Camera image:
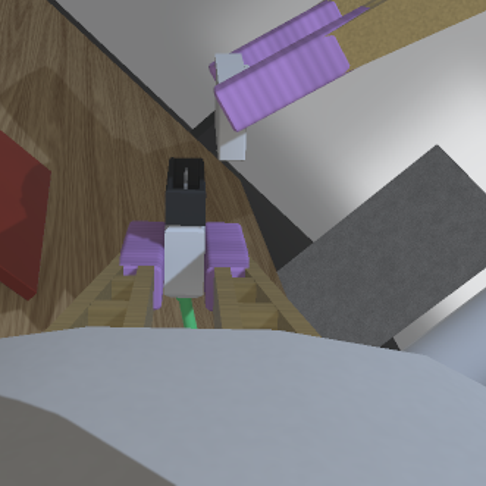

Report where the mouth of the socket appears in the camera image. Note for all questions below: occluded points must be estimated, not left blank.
(186, 172)
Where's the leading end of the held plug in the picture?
(228, 139)
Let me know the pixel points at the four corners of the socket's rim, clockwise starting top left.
(174, 158), (198, 158), (199, 189), (171, 188)
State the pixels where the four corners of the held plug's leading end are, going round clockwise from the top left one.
(214, 120), (237, 120), (245, 161), (218, 161)
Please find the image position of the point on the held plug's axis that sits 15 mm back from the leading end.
(230, 74)
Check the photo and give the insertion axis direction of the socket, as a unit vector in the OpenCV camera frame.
[-0.02, 0.98, 0.20]
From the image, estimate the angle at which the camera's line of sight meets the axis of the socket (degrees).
74°
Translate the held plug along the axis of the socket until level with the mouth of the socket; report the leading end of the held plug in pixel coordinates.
(227, 173)
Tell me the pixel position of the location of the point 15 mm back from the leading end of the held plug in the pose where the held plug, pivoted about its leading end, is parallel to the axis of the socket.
(231, 71)
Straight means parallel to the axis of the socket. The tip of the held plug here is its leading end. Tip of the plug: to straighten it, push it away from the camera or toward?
Toward
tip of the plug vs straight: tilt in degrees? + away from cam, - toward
+9°
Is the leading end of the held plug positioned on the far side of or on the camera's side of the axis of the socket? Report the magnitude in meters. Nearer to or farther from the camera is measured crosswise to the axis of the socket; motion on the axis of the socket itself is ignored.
0.000 m
